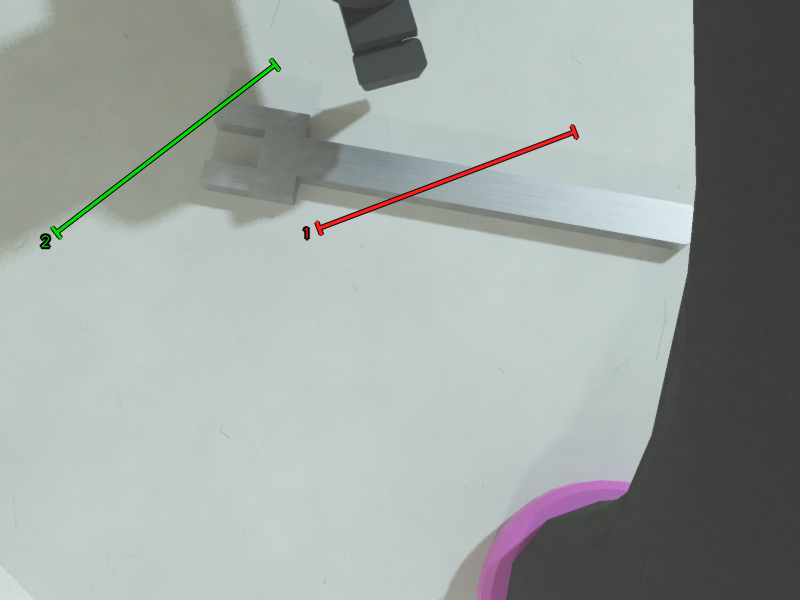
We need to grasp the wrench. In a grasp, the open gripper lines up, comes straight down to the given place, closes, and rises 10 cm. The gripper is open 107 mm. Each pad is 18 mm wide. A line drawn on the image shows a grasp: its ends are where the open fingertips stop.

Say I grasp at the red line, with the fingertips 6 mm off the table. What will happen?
It's held firmly, and lifts cleanly.
